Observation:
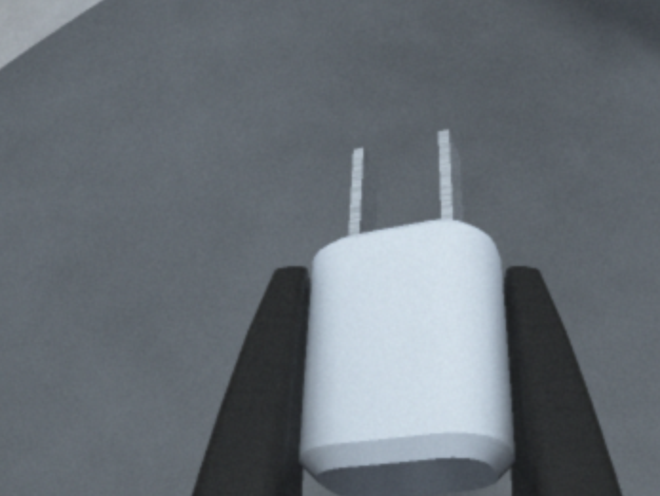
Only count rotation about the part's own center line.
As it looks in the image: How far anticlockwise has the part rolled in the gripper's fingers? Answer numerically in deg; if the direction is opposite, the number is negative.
17
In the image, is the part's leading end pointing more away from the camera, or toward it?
away
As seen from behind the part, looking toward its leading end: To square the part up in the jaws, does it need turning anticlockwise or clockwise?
clockwise
